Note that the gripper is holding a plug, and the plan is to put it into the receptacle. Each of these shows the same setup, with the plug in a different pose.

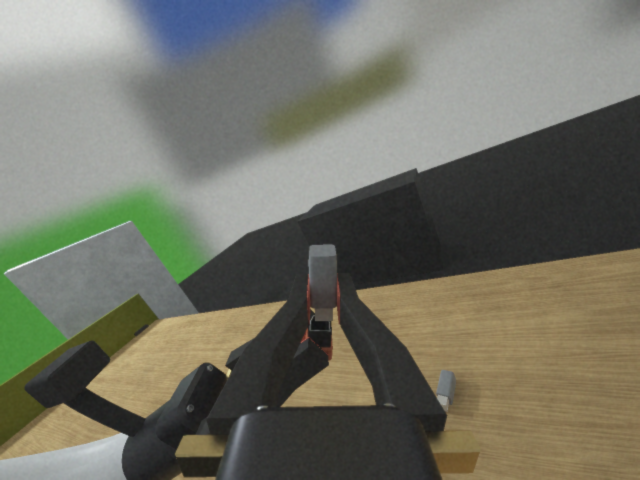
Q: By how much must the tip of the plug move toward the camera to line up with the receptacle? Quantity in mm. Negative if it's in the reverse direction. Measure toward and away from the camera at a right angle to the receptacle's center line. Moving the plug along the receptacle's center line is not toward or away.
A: +4
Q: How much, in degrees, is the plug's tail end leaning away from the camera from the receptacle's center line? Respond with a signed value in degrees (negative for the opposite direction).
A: 0
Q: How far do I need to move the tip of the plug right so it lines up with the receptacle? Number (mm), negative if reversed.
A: -2
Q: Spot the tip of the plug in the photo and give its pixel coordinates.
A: [323, 314]

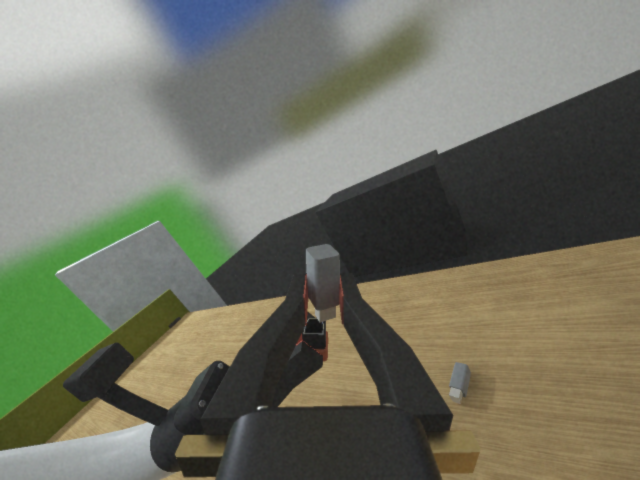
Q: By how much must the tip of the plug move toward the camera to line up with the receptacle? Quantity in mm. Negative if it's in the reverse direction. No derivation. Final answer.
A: 0
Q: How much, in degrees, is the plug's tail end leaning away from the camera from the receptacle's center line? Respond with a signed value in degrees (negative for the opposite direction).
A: 0
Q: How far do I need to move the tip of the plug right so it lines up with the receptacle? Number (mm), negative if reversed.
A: -7
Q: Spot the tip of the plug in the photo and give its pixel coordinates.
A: [323, 314]

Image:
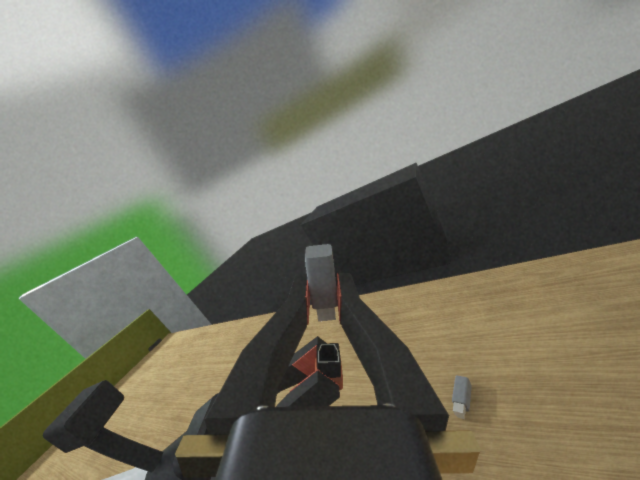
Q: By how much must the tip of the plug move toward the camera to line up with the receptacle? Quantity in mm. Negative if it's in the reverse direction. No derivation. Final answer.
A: +12
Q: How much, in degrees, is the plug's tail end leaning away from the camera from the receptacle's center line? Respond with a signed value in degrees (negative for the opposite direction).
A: -1
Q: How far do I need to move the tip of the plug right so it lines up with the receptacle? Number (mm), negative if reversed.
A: +1
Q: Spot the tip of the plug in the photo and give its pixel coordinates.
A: [326, 314]

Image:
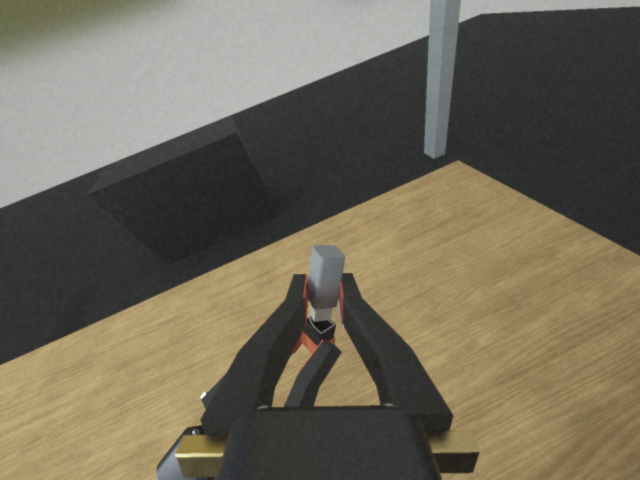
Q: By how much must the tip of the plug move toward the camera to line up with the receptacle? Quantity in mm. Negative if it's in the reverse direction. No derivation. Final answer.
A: -5
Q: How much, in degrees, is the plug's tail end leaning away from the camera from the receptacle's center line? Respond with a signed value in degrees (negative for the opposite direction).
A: +7
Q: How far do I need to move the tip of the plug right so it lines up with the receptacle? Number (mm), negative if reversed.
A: +2
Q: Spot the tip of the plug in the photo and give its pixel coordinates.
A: [319, 314]

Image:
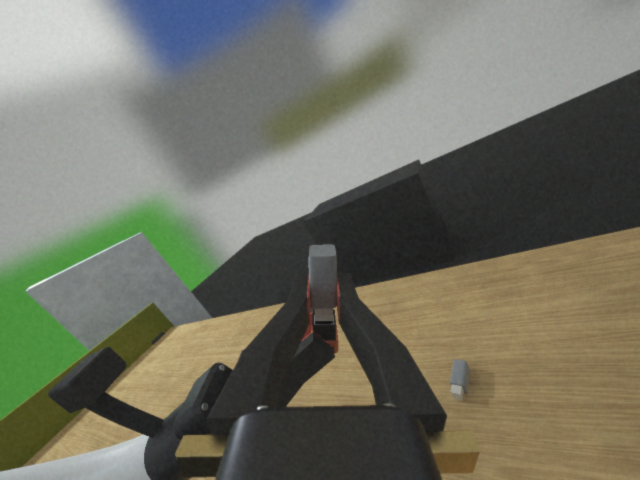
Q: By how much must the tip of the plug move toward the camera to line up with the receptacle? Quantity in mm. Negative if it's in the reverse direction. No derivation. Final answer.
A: 0
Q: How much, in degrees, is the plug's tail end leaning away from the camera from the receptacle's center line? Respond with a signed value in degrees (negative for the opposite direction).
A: 0
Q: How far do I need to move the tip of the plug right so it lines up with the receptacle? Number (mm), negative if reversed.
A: 0
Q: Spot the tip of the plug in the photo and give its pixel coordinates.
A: [323, 314]

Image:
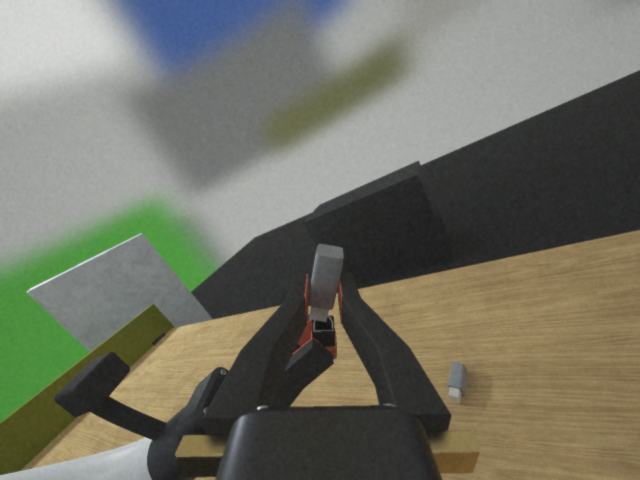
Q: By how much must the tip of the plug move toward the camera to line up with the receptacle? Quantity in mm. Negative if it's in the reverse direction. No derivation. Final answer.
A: -2
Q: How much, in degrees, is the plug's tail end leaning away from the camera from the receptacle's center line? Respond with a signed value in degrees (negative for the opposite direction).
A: 0
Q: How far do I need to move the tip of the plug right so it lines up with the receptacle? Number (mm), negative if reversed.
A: +3
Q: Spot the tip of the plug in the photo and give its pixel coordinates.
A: [318, 314]

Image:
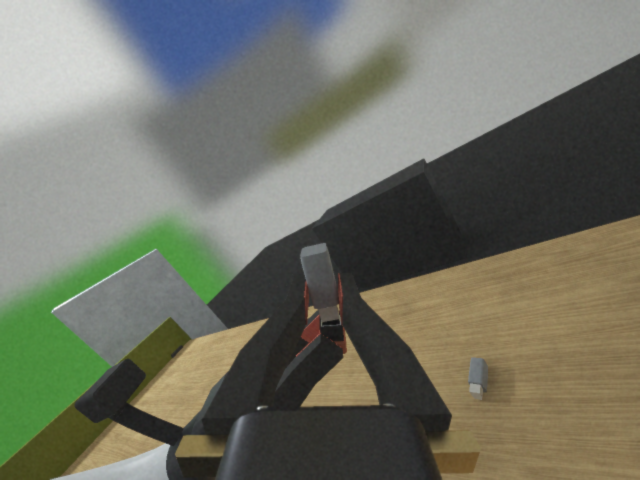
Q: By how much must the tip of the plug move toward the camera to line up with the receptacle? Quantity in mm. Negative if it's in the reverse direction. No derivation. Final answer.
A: -4
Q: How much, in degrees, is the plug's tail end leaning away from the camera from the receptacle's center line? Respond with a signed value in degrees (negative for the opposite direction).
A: +3
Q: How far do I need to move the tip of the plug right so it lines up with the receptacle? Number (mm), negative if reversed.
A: 0
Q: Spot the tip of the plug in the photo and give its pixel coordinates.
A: [330, 314]

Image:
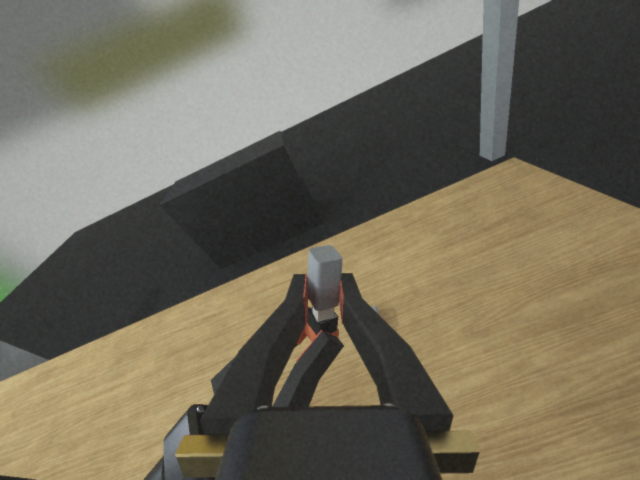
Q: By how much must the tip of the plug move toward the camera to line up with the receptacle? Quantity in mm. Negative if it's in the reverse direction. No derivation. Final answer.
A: -2
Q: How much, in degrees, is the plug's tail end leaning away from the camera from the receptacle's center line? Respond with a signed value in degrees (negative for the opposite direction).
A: 0
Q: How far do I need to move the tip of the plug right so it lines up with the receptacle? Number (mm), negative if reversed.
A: +1
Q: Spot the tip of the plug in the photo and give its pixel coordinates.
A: [321, 313]
